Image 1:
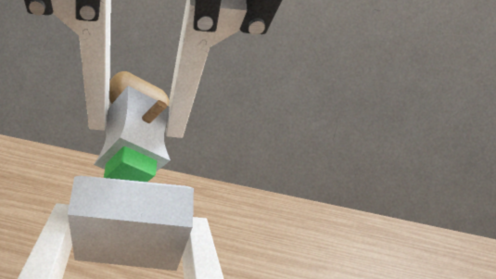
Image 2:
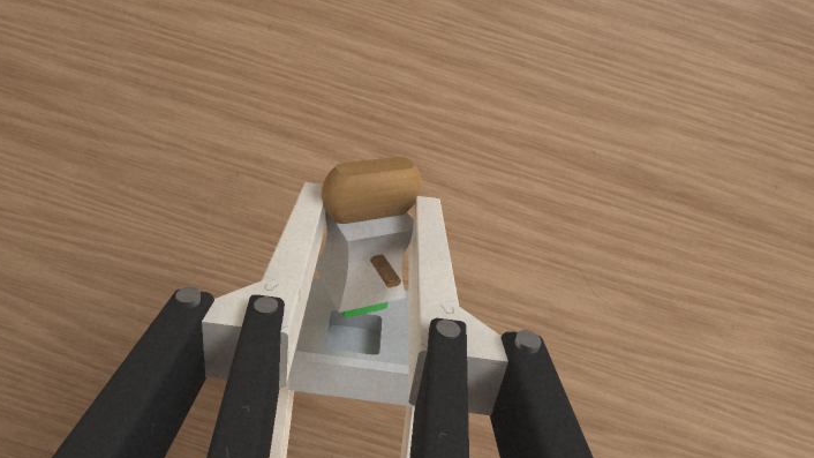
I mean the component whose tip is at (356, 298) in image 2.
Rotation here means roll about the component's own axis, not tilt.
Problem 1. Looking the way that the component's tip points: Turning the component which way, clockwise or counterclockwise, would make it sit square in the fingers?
clockwise

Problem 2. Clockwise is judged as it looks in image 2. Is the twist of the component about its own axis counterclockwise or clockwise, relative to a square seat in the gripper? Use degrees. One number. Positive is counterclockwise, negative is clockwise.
28

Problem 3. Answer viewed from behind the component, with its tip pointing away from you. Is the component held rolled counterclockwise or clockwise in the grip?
counterclockwise

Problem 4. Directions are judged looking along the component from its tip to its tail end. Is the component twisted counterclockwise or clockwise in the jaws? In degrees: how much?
28 degrees clockwise
